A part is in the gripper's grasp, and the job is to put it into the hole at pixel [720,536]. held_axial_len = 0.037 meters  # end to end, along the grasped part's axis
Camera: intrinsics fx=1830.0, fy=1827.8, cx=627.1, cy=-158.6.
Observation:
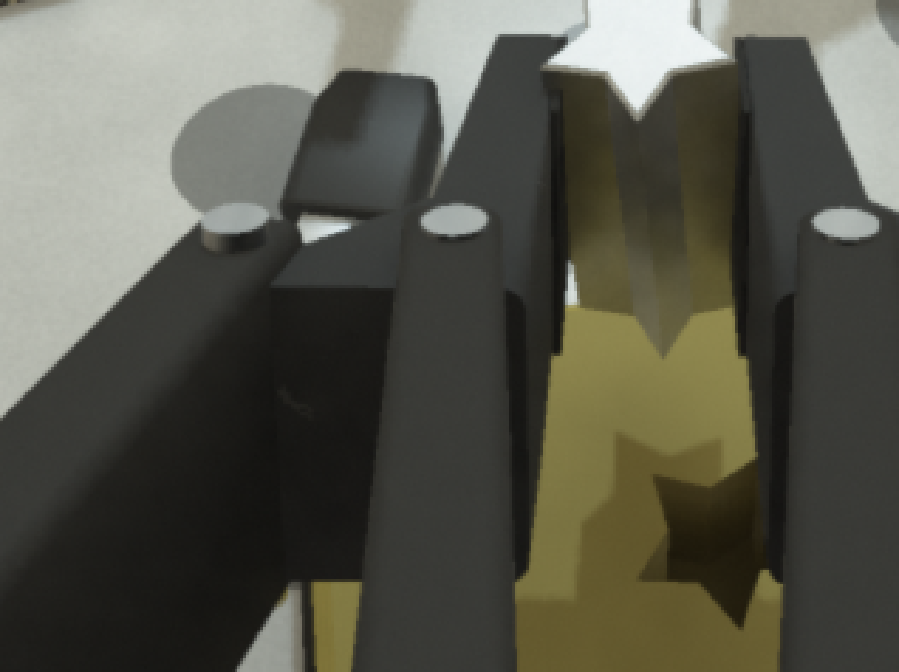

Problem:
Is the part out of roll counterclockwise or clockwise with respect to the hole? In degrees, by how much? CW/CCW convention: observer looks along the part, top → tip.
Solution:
clockwise, 11°
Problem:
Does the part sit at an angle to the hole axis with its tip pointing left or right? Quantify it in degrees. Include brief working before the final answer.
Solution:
Tip at [663, 283]
30 mm back along its center line: [644, 92]
If it were straight, that would be at [664, 93]
The difference has a component of 20.8 px left
At about 11.4 px/mm, that's 20.8 / 11.4 = 1.8 mm
Its top leans asin(1.8 / 30) = 3° that way, so its tip points right
=> right, 3°
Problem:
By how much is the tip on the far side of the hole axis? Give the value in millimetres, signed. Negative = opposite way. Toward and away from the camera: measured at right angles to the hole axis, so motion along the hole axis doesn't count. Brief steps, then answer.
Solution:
Tip at [663, 283], hole at [720, 536]
Gap along the axis ≈ 15.9 mm
Pushed straight in, it lands at [663, 367]
Its miss has a component of 165.7 px away from the camera
Scale that way ≈ 9.16 px/mm
Offset = 165.7 / 9.16 = 18.1 mm
=> 18.1
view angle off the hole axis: 26°
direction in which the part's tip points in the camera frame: [0.07, 0.73, 0.68]
